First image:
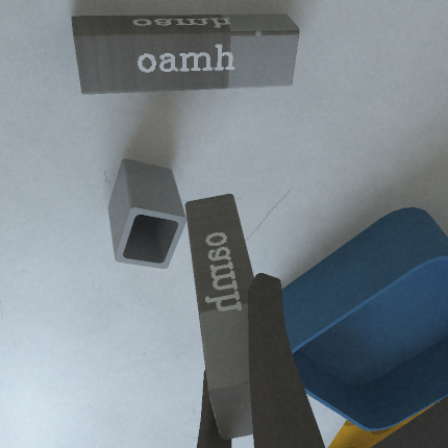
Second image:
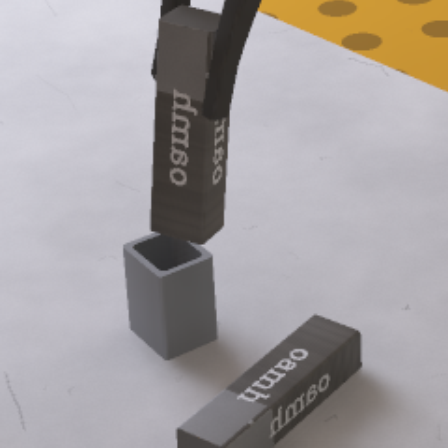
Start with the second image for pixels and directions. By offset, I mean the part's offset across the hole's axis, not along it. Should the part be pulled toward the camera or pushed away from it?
pushed
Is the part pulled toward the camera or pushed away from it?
pulled
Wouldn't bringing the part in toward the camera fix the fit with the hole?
No
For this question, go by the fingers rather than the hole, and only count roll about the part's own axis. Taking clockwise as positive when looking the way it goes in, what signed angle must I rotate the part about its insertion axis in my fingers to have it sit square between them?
30°
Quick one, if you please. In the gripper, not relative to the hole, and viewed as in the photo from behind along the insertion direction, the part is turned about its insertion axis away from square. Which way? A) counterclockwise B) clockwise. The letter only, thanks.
A
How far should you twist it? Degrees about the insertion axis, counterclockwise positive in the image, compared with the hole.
-30
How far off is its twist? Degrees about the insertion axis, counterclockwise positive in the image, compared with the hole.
+30
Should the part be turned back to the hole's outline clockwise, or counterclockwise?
clockwise
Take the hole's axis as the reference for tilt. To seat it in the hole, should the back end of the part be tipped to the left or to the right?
left
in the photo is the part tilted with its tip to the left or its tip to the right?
left
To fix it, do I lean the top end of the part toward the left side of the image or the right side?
Left side
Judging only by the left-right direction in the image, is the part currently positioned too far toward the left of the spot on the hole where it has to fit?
No
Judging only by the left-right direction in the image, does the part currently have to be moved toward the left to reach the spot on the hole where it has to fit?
Yes
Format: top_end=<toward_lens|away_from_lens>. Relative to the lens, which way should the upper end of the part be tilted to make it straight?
top_end=toward_lens
